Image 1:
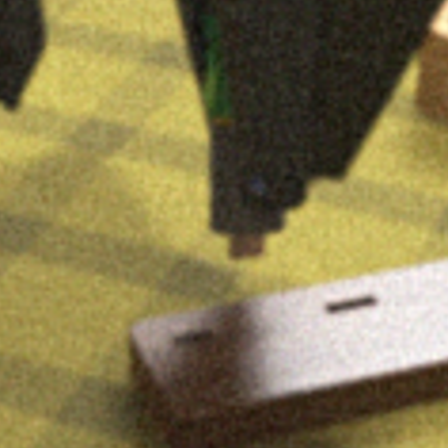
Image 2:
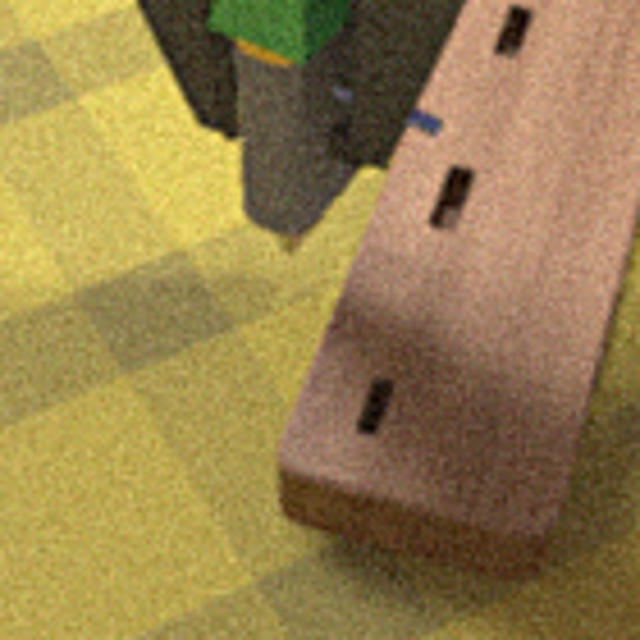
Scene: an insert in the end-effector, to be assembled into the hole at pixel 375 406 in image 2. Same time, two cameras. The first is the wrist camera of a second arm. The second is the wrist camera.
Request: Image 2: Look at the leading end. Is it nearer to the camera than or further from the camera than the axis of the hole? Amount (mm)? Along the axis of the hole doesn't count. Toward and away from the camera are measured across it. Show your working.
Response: Image 2: leading end at (301, 234), hole at (375, 406)
Image 1: leading end at (246, 257), hole at (192, 336)
Let g be the gap along the axis, d the offset away from image 2's camera, and s the offset to the right in image 2
s ≈ -7.5 mm
In image 2 it looks 15.6 mm out along the axis: 0.6 g + 0.8 d + 0.03 s = 15.6
In image 1 it looks 8.8 mm across the axis (right is positive): 0.82 d + 0.57 s = 8.8
Solving: g = 5.1 mm, d = 15.9 mm
Final answer: Further, 15.9 mm
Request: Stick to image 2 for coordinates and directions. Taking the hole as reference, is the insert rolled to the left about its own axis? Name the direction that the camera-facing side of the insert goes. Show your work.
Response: Across its leading end, its midline runs from (295, 231) to (308, 237)
Matched to the hole, that would run from (294, 233) to (308, 236)
So it's rolled about 15° to the left
Final answer: Yes
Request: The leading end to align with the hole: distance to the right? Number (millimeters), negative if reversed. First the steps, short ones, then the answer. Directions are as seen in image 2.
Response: Leading end at (301, 234), hole at (375, 406)
Gap along the axis ≈ 5.2 mm
Pushed straight in, it lands at (301, 271)
Its miss has a component of 80.6 px to the left
Scale that way ≈ 10.72 px/mm
Offset = 80.6 / 10.72 = 7.5 mm
Final answer: 7.5
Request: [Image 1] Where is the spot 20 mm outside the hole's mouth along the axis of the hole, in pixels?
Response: (193, 230)
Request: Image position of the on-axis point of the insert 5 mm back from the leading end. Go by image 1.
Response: (246, 231)
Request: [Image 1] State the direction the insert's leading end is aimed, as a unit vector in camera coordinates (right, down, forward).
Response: [-0.01, 0.75, 0.66]
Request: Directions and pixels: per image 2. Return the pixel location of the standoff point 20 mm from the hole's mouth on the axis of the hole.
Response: (387, 258)
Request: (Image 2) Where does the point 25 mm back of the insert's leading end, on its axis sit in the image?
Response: (301, 32)
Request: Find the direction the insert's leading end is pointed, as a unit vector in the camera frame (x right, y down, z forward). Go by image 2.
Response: [-0.02, 0.55, 0.84]
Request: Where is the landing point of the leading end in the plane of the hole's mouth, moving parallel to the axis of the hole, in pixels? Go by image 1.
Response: (245, 283)
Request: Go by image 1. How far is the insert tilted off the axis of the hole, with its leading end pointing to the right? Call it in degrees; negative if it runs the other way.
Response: 1
